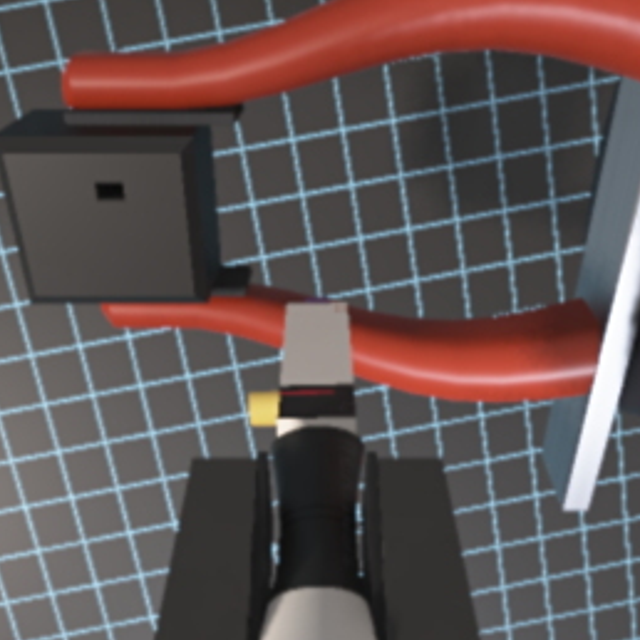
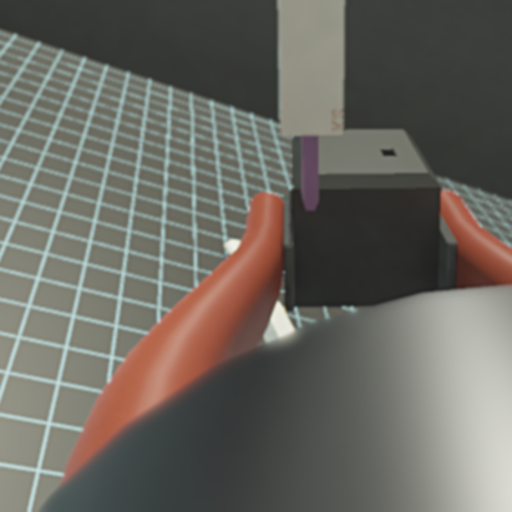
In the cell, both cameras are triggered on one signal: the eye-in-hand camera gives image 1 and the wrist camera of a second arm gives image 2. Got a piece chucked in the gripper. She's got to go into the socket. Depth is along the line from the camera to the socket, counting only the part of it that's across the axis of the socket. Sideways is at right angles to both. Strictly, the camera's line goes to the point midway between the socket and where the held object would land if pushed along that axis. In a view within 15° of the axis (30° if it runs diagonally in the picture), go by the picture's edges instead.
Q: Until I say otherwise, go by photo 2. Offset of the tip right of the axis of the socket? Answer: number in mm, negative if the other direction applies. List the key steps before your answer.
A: Tip at (310,207), socket at (388,152)
Gap along the axis ≈ 2.6 mm
Pushed straight in, it lands at (310,223)
Its miss has a component of 76.1 px left
Scale that way ≈ 5.89 px/mm
Offset = 76.1 / 5.89 = 12.9 mm
Answer: -12.9

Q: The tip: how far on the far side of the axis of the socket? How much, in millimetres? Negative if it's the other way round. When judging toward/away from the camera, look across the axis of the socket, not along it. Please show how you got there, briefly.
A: Photo 2: tip at (310,207), socket at (388,152)
Photo 1: tip at (317,300), socket at (110,191)
Let g be the gap along the axis, d the offset away from photo 2's camera, and s the offset to the right in photo 2
s ≈ -12.9 mm
In photo 2 it looks -8.3 mm out along the axis: 0.95 g + 0.31 d + 0.02 s = -8.3
In photo 1 it looks 34.4 mm across the axis (right is positive): -0.77 d - 0.64 s = 34.4
Solving: g = 2.6 mm, d = -34.0 mm
Answer: -34.0

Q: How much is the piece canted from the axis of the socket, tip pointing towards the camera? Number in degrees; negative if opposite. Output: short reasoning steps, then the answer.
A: If it were straight, the piece would be seen about 67° from end-on
It's seen about 67° from end-on
Its tail end leans 67 - 67 = 0°
Answer: 0
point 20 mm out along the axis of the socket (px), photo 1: (79,230)
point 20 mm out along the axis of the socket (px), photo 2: (390,50)
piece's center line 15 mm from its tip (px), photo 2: (309,107)
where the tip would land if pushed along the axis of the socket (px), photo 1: (317,294)
